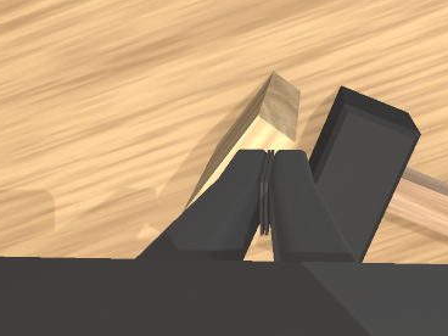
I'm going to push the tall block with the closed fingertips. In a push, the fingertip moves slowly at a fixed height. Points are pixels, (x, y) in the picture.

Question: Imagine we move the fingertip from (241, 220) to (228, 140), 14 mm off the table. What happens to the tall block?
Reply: It slides, and turns clockwise by about 25° (seen from above).
